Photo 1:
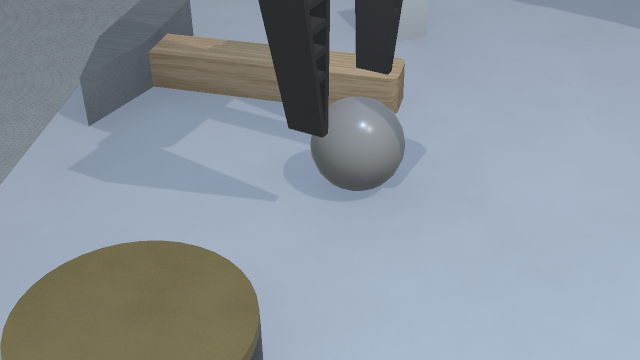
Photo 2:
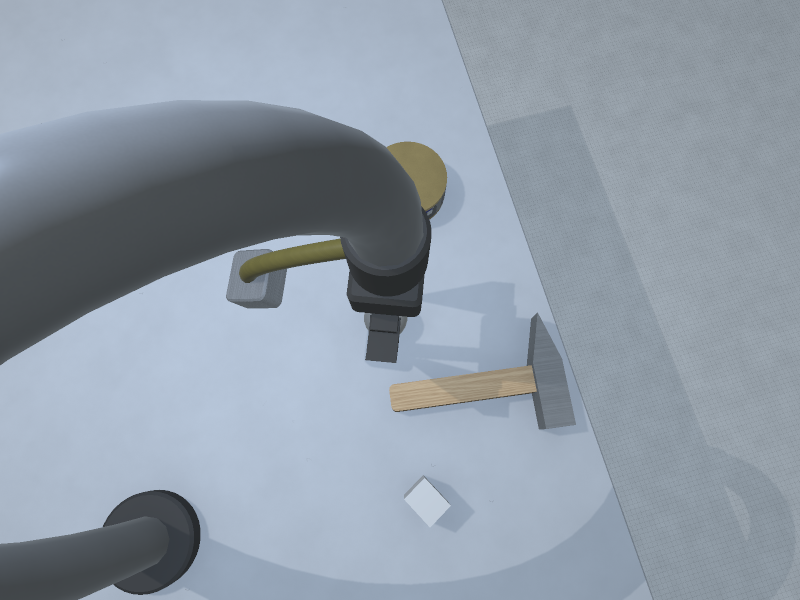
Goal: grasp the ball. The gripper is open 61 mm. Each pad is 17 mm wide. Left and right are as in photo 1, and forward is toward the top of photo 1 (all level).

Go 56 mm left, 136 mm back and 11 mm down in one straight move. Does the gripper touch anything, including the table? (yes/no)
yes
